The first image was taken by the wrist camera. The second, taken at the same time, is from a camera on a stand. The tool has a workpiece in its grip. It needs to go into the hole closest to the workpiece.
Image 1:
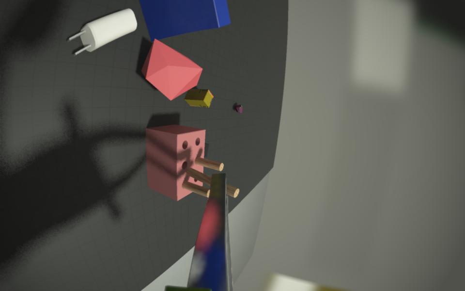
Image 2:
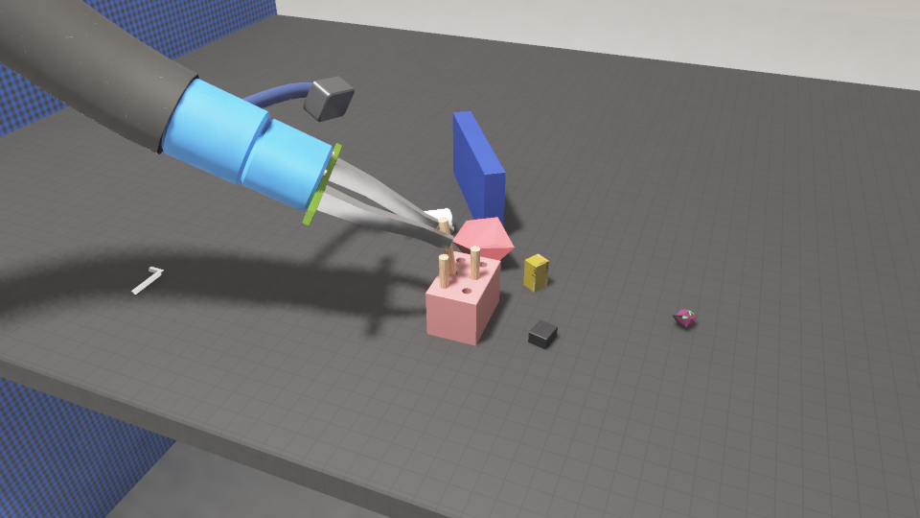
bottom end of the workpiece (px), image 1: (187, 170)
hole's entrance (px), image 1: (184, 165)
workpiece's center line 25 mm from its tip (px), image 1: (205, 179)
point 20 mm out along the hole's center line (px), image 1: (200, 170)
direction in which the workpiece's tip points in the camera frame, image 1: [-0.82, -0.26, 0.50]
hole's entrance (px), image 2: (452, 272)
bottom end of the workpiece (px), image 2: (452, 274)
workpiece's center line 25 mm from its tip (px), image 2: (448, 252)
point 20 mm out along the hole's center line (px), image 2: (452, 254)
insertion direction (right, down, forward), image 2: [0.00, 0.82, 0.57]
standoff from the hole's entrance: 2.3 mm
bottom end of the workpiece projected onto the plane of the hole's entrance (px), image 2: (452, 276)
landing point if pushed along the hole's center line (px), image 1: (185, 169)

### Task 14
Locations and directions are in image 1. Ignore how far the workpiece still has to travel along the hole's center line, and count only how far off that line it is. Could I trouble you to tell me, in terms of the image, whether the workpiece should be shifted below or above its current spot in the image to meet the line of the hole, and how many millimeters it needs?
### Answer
Above, 4.1 mm

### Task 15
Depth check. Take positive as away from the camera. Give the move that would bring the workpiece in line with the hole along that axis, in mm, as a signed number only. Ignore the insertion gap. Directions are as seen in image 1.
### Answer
-4.0

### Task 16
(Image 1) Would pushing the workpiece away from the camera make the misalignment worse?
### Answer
Yes

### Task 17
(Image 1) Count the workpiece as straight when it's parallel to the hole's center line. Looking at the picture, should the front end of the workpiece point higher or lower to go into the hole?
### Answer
lower

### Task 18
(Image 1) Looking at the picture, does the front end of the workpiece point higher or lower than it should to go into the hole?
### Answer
higher

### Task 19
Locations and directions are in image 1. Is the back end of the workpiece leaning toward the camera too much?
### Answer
Yes

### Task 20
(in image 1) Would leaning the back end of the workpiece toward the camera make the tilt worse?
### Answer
Yes

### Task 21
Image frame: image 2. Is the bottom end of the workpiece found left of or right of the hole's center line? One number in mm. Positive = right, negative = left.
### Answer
-0.3
